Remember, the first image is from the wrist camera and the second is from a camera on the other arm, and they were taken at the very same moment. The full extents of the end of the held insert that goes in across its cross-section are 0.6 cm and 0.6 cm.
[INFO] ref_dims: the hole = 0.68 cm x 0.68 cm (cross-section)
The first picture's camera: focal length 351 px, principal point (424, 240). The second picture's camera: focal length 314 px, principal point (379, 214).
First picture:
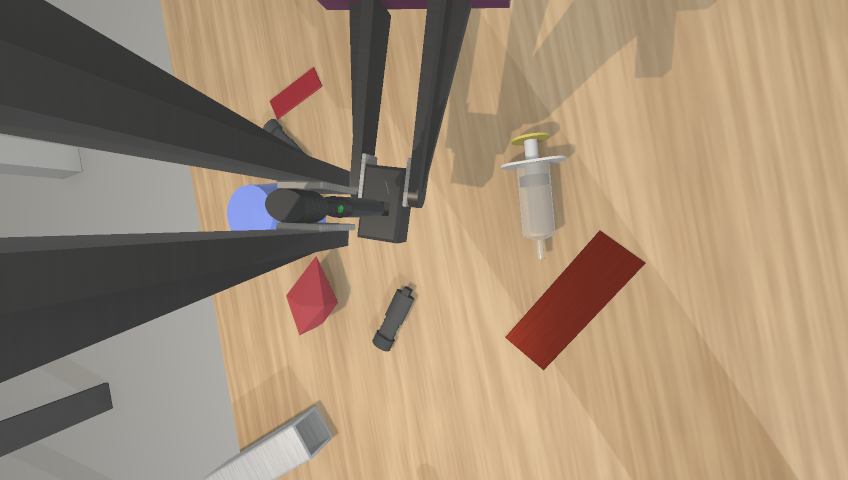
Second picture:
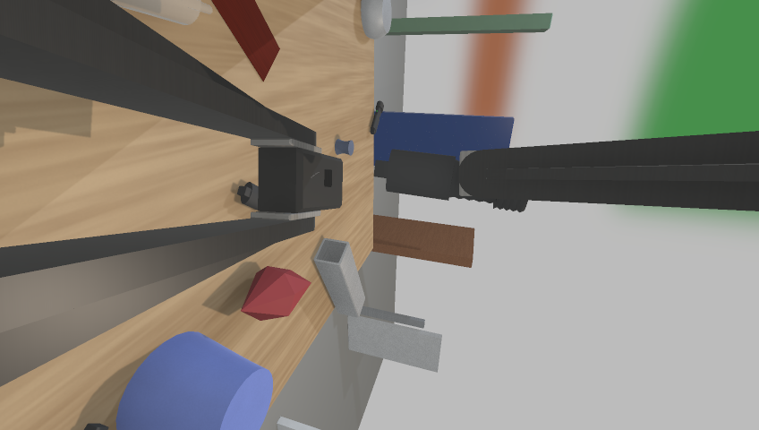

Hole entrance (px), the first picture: (382, 208)
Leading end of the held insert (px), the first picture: (374, 207)
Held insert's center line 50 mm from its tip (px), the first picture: (288, 205)
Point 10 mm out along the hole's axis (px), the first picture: (374, 208)
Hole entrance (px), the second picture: (328, 178)
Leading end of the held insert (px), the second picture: (376, 168)
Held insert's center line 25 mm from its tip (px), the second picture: (445, 177)
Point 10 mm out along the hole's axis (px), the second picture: (352, 178)
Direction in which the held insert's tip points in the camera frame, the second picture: [-0.96, -0.16, 0.23]
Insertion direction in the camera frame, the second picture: [-0.96, -0.05, 0.28]
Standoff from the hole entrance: 19 mm
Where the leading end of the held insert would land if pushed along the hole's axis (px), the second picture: (328, 167)
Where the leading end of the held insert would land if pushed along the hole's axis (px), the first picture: (390, 209)

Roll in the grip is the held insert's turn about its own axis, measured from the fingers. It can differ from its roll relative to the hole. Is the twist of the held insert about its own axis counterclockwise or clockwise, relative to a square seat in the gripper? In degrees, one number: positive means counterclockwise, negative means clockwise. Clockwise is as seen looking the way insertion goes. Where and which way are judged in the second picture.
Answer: -5.0

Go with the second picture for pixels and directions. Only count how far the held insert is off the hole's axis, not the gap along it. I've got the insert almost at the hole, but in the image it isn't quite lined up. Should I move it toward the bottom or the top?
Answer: bottom

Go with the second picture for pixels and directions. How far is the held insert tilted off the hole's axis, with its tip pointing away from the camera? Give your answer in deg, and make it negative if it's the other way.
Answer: -1.8

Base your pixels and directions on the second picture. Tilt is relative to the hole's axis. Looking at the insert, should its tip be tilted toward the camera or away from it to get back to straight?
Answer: away

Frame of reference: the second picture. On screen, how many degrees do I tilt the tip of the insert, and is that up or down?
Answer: 6.4°, down

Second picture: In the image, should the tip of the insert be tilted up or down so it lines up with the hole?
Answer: down

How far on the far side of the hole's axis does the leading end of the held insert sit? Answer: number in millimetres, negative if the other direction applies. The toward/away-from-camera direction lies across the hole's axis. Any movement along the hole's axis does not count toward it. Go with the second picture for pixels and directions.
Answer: 0
